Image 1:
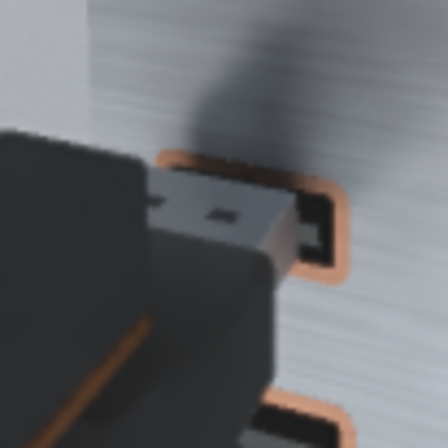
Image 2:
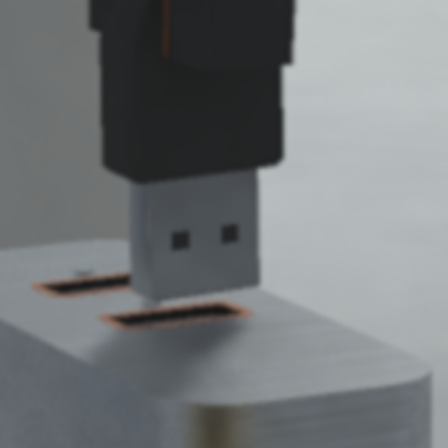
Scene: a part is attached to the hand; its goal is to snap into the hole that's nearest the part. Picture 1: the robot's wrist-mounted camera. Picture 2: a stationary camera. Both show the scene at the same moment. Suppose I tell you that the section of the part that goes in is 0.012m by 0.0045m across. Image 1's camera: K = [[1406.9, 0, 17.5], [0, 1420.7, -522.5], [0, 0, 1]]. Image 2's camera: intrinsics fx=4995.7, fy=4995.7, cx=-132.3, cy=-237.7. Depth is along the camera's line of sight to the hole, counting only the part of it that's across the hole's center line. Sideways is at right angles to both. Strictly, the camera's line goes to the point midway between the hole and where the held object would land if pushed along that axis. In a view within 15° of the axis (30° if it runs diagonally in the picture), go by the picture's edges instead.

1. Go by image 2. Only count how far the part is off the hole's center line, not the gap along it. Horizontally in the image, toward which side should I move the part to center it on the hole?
The left.
